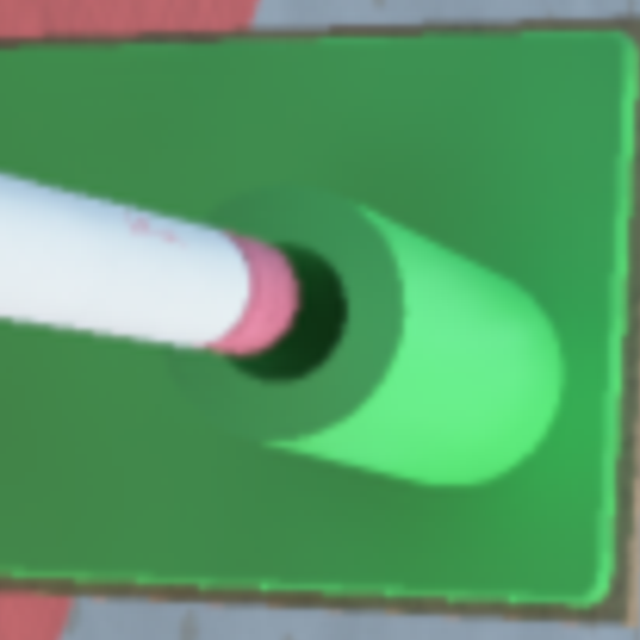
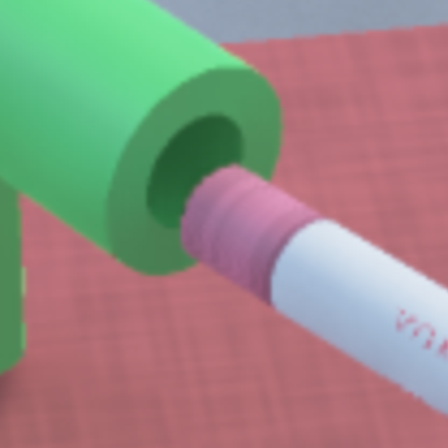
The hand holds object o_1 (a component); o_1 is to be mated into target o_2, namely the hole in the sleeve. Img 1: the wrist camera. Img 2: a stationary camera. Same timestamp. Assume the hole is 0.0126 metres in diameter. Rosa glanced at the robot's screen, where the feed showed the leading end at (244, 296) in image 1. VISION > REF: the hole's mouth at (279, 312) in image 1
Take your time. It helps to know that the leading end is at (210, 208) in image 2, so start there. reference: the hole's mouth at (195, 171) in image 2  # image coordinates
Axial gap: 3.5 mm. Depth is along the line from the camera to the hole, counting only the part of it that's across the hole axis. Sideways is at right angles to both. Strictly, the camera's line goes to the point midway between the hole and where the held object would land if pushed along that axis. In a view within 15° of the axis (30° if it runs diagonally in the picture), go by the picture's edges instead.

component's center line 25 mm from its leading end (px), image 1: (142, 275)
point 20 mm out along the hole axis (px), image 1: (202, 284)
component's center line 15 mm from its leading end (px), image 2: (319, 275)
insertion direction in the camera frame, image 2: [-0.62, -0.42, 0.66]
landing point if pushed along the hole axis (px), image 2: (187, 192)
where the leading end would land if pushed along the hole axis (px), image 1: (257, 301)
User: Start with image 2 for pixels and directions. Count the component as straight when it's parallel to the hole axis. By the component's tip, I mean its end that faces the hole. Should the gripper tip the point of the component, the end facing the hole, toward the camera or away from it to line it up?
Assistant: Away from it
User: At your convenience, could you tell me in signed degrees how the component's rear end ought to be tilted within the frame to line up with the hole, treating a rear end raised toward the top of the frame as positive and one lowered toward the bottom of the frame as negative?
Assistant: -2°
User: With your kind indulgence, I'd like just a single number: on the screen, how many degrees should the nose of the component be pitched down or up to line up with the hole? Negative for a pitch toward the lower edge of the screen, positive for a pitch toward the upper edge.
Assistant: +2°
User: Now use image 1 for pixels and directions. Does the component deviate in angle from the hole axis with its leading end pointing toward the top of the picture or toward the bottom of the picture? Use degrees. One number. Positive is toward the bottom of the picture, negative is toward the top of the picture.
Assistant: -3
